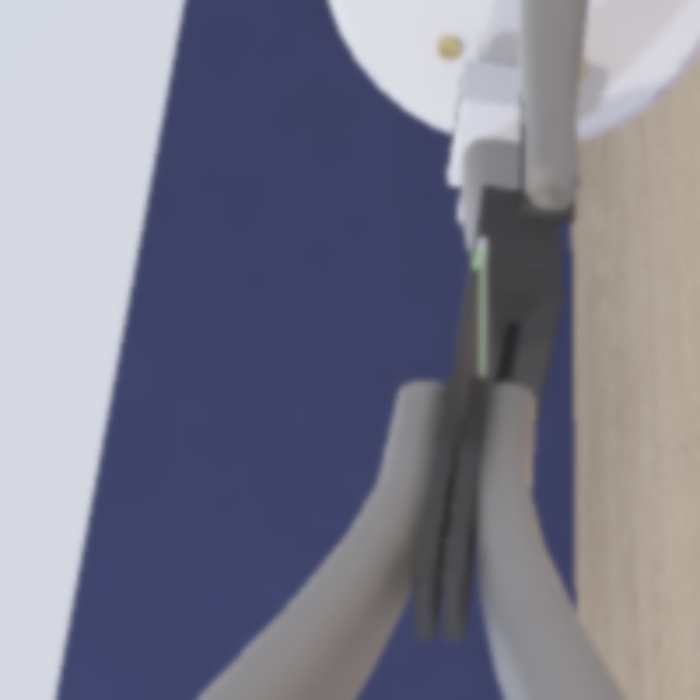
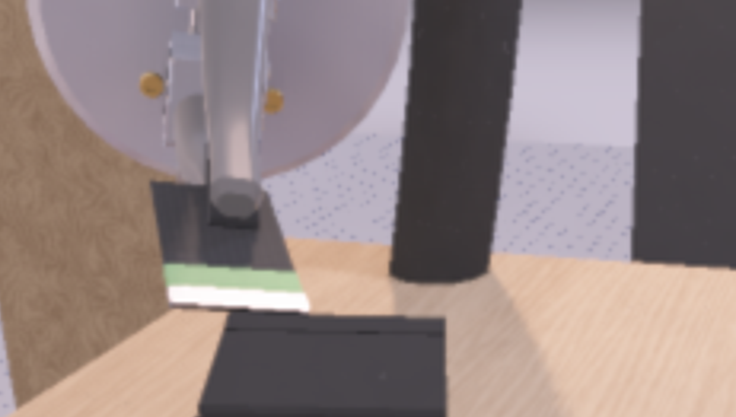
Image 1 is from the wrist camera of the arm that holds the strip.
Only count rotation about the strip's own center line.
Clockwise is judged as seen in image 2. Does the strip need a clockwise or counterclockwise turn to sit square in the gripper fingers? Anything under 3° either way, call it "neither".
neither
